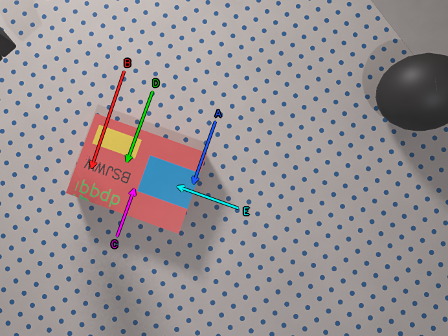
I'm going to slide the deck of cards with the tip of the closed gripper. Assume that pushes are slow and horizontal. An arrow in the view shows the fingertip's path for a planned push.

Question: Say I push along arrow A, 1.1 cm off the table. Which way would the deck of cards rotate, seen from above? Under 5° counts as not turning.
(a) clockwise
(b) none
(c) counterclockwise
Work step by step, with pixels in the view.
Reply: The push goes from [215, 121] to [193, 182].
In the view, it goes mostly down.
The center of mass is at [138, 172].
The push's line passes right of the center of mass.
Pushing down, right of the center of mass, turns it clockwise.
Answer: a
